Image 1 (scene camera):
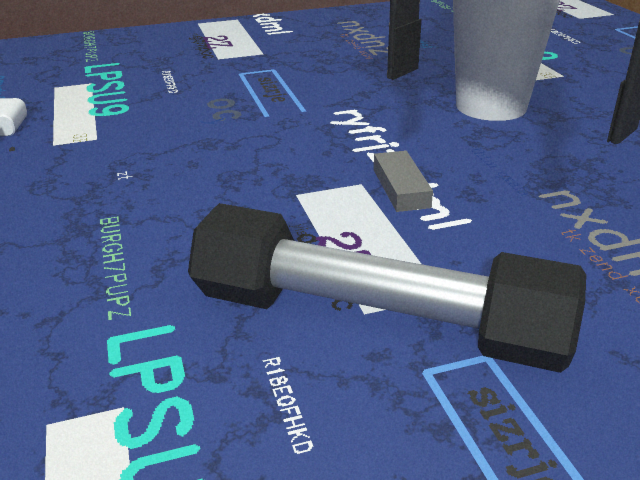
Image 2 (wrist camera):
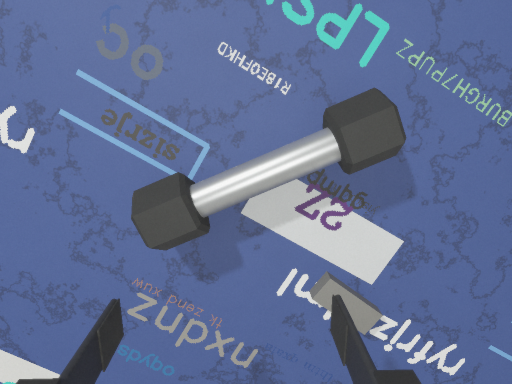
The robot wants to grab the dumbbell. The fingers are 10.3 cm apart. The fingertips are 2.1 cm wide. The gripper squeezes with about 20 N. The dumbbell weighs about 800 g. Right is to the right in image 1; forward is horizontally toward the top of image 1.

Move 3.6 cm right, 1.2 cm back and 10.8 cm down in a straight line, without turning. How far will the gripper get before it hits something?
About 10.7 cm
